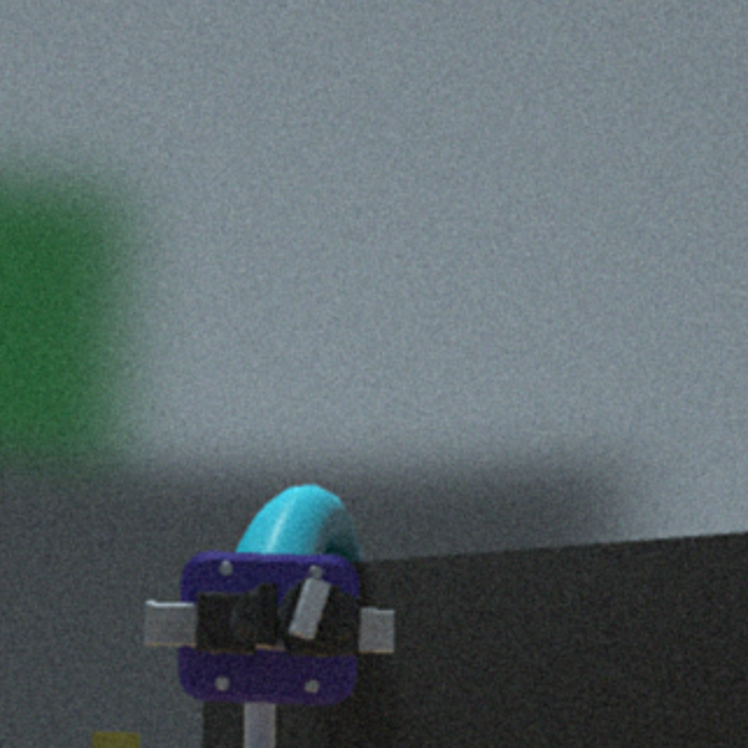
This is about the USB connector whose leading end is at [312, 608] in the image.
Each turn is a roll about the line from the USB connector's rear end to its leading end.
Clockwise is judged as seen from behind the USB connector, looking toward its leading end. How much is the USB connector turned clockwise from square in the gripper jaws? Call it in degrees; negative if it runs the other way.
-16
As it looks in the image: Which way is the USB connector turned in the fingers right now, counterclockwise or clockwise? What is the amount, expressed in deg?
clockwise, 16°
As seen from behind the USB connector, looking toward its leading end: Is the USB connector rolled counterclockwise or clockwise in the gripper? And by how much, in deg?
counterclockwise, 16°
